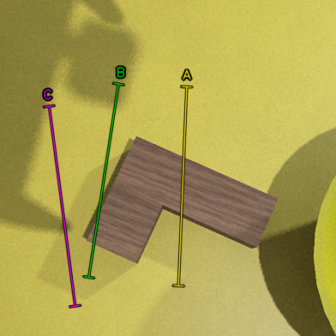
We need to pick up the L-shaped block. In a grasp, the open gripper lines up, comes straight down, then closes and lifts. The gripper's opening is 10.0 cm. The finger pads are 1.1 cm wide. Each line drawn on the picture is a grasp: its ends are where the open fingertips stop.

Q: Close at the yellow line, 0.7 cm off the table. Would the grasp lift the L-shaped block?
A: Yes
